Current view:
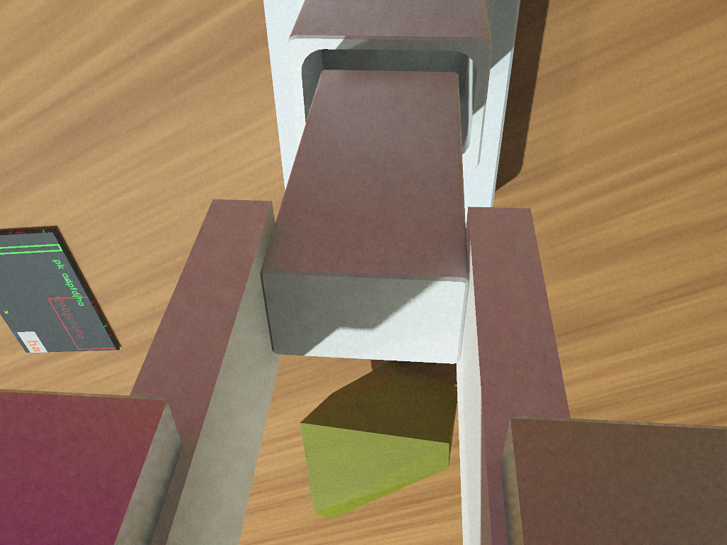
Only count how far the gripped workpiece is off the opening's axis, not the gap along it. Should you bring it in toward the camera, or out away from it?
Out away from it
